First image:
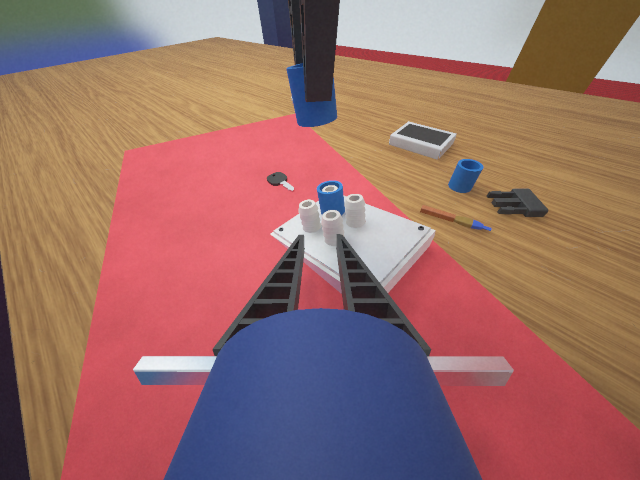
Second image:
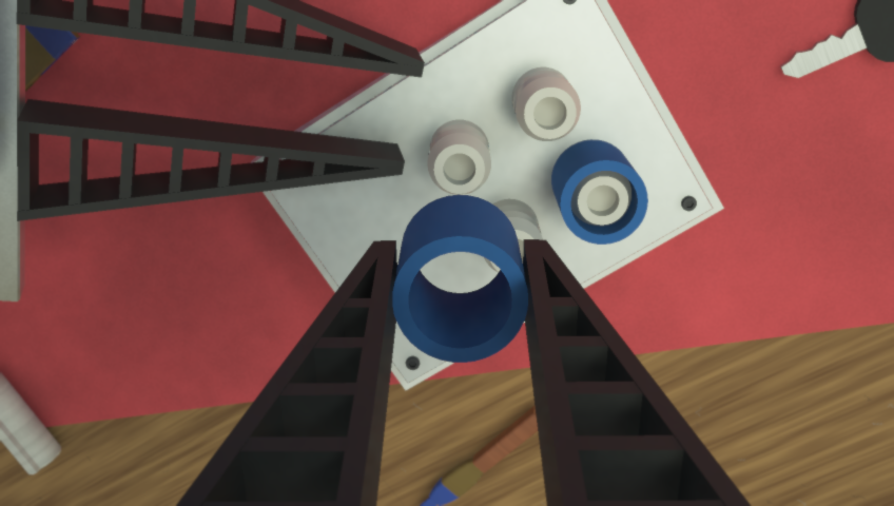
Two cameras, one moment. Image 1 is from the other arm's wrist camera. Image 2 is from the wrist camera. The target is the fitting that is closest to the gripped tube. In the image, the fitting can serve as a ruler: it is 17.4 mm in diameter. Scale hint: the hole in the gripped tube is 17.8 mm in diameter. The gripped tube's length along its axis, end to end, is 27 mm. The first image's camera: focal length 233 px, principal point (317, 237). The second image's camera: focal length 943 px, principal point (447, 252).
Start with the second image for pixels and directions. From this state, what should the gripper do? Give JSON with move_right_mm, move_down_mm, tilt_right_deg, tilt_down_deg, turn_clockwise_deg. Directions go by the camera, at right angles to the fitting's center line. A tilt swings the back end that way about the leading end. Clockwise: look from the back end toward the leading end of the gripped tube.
{"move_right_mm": 0.0, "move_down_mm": 0.0, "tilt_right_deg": 0, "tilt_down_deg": 0, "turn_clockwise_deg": 0}
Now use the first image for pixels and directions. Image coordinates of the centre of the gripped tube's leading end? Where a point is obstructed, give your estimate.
(317, 120)
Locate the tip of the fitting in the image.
(331, 215)
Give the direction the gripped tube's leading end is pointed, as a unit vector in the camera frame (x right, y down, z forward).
[0.16, 0.74, 0.65]
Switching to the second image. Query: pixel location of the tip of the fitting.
(459, 169)
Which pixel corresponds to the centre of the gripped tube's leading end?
(459, 251)
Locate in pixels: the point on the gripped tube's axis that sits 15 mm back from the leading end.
(460, 277)
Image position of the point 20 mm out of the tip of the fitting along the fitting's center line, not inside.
(459, 188)
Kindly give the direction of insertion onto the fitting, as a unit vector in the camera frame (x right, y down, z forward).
[0.01, -0.32, 0.95]
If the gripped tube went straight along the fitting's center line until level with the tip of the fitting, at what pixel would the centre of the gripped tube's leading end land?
(459, 169)
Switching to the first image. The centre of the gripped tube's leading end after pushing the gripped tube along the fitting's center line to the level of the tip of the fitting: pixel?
(331, 215)
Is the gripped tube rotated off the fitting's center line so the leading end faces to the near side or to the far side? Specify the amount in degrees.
0 degrees
